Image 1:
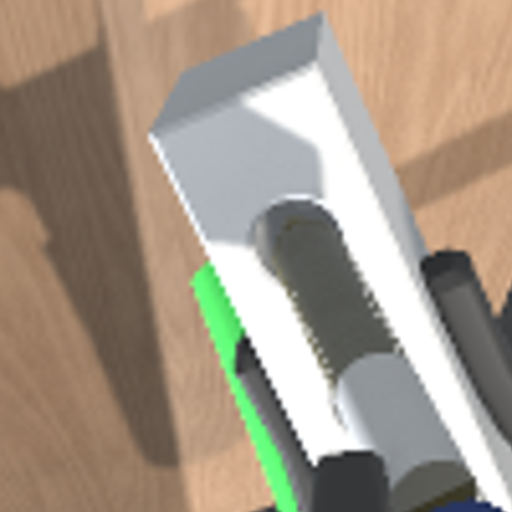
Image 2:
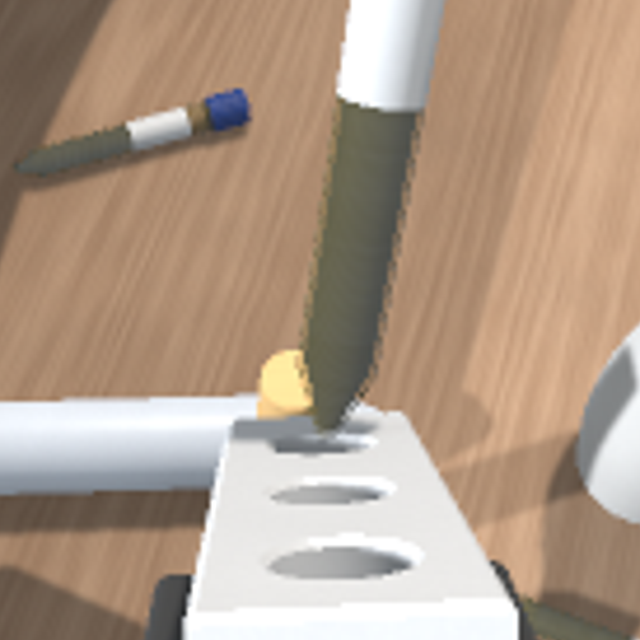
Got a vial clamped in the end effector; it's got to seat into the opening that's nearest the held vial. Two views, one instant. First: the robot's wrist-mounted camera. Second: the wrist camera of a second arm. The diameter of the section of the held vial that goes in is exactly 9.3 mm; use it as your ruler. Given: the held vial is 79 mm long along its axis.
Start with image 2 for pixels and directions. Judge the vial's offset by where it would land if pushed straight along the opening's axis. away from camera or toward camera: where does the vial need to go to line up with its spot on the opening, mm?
toward camera, 2.9 mm

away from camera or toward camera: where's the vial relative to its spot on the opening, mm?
away from camera, 2.9 mm

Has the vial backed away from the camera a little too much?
Yes

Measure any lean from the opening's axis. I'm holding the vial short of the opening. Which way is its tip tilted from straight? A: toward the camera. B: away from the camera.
B

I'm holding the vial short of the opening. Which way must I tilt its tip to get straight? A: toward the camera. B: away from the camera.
A

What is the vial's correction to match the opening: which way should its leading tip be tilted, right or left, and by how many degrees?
Right, 11 degrees

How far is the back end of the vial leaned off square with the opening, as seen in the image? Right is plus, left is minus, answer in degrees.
11°

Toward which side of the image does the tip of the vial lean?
Left
